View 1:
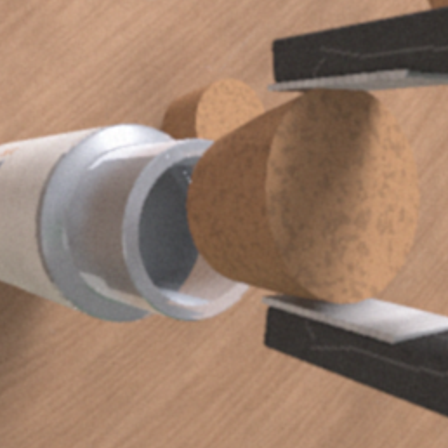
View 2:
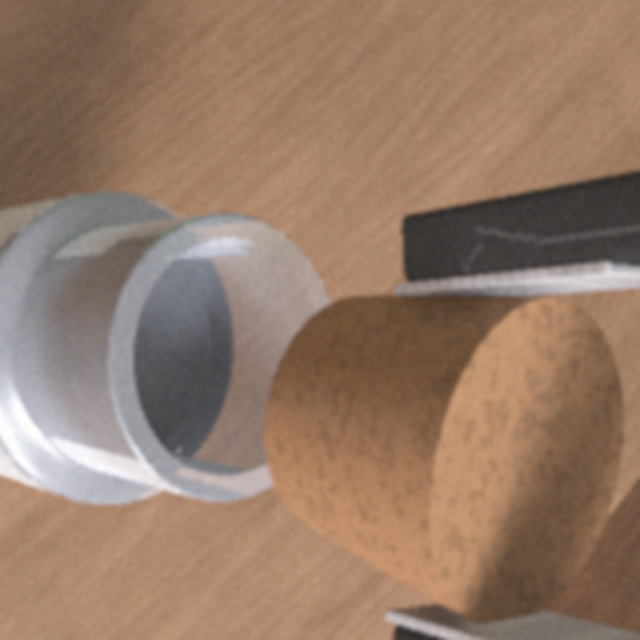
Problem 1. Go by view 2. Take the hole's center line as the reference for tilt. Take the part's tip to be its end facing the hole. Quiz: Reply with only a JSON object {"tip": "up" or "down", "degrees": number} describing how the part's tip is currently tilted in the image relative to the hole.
{"tip": "up", "degrees": 5}

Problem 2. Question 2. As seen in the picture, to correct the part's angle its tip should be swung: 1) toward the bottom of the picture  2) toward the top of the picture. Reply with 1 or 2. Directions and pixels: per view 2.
1

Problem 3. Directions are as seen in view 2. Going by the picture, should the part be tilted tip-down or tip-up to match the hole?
tip-down

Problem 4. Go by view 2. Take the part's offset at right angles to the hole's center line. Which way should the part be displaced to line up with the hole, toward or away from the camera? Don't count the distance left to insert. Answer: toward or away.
toward

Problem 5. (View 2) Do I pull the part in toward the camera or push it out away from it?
Pull it in toward the camera, 3.7 mm.

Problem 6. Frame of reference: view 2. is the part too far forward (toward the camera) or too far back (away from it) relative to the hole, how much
too far back, 3.7 mm

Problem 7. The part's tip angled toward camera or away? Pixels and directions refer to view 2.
toward

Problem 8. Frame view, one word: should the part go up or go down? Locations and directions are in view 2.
up
